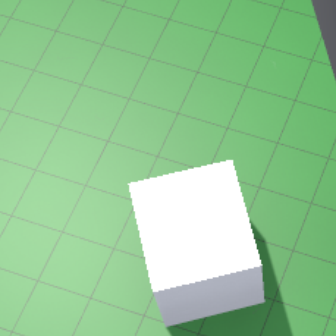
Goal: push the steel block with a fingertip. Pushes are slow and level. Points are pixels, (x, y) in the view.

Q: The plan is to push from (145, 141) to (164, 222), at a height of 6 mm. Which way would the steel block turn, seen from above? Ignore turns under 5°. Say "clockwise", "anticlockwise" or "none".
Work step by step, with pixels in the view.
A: In the view, it goes mostly down.
The center of mass is at (198, 244). Projected to the push's height, it's at (200, 253).
The push's line passes left of the center of mass.
Pushing down, left of the center of mass, turns it counterclockwise.
Answer: anticlockwise
